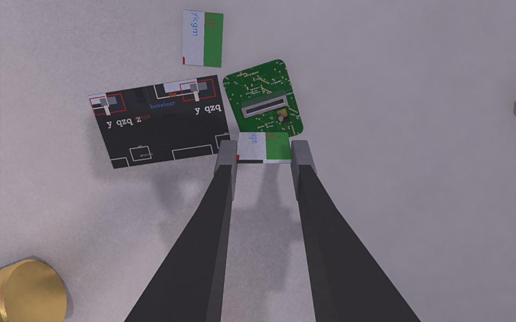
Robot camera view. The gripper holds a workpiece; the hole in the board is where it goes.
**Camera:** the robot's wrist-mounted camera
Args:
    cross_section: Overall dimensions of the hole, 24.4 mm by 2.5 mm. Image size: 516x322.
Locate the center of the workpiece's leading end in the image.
[263, 134]
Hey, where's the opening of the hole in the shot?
[264, 106]
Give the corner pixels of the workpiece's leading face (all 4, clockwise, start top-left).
[239, 132], [287, 132], [287, 136], [239, 136]
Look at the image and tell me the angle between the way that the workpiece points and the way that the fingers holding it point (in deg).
0.0°
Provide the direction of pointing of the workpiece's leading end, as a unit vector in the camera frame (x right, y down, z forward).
[0.00, -0.43, 0.90]
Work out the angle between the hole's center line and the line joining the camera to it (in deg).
17.5°
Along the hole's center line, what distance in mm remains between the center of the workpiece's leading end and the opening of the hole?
51.8 mm
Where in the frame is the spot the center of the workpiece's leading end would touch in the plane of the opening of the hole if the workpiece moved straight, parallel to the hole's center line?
[262, 103]
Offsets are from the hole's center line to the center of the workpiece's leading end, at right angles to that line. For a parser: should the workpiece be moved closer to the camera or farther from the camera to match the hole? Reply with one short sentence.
It should be moved farther from the camera.
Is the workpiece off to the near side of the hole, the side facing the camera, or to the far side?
near
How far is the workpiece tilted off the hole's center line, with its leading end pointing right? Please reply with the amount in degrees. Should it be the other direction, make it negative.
0.0
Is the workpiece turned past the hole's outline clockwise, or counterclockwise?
clockwise
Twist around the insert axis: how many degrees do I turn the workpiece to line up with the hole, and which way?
17.9°, counterclockwise
